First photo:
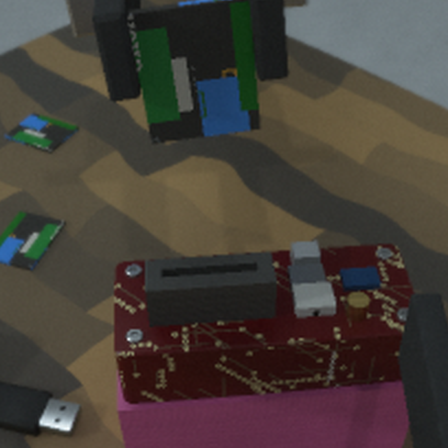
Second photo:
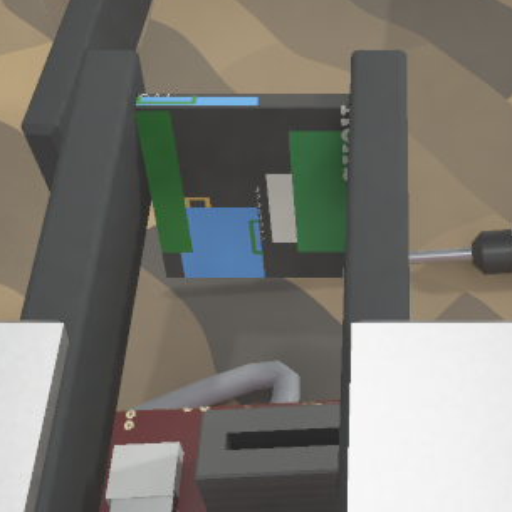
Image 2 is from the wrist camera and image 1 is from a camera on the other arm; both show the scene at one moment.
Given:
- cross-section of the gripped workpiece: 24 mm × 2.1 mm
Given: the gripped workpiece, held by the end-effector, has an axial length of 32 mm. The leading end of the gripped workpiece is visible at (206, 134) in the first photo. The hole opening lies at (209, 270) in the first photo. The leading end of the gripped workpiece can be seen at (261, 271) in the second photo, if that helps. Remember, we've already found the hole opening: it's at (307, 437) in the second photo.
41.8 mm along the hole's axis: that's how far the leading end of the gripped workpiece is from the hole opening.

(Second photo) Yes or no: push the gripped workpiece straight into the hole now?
No. Tilt the gripped workpiece's back end 5 degrees left, pivoting on its lower end. Then slide it straight in.
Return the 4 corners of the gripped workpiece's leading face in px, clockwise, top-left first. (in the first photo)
(151, 139), (259, 124), (260, 129), (152, 144)
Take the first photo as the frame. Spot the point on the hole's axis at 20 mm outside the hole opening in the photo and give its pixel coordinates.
(207, 209)
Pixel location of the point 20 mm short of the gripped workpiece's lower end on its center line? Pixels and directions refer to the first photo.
(194, 55)
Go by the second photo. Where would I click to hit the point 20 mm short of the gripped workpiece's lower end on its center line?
(250, 169)
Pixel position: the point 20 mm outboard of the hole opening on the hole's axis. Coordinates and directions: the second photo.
(287, 364)
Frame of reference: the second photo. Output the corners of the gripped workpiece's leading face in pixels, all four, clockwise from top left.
(168, 264), (356, 264), (355, 278), (166, 278)
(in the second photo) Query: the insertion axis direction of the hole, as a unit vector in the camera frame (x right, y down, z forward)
[0.10, 0.72, 0.68]
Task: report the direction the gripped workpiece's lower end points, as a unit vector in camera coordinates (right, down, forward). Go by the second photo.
[0.00, 0.73, 0.68]
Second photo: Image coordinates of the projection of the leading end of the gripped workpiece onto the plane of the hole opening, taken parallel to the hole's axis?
(307, 437)
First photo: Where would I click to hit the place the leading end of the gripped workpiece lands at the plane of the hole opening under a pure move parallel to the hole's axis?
(209, 270)
